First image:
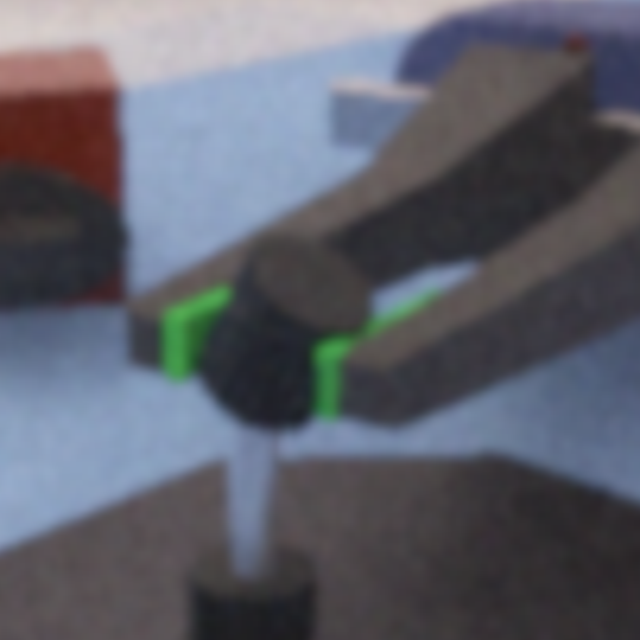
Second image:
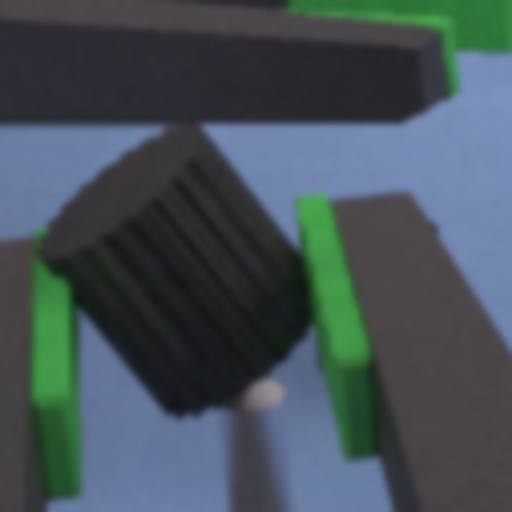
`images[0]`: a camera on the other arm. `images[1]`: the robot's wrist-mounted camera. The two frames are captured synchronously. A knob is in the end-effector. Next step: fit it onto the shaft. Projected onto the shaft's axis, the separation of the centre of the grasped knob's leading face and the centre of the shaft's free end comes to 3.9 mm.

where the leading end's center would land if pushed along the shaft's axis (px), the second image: x=249, y=395
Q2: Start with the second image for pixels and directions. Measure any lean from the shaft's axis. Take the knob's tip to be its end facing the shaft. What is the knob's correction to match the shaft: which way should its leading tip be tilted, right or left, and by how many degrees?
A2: Left, 30 degrees
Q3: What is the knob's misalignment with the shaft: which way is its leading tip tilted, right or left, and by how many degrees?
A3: Right, 30 degrees
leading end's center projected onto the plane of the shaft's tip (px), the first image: x=255, y=418
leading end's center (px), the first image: x=255, y=385
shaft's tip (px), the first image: x=255, y=418
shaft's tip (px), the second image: x=249, y=395
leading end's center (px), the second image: x=244, y=347
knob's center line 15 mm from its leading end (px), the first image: x=311, y=284
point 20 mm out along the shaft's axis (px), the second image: x=222, y=145
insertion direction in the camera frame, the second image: [0.09, 0.95, 0.30]
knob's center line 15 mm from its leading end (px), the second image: x=122, y=194
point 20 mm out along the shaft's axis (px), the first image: x=255, y=243
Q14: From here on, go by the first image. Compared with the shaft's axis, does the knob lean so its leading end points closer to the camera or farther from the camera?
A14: farther
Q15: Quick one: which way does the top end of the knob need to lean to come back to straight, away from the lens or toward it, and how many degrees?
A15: Away from the lens, 20°
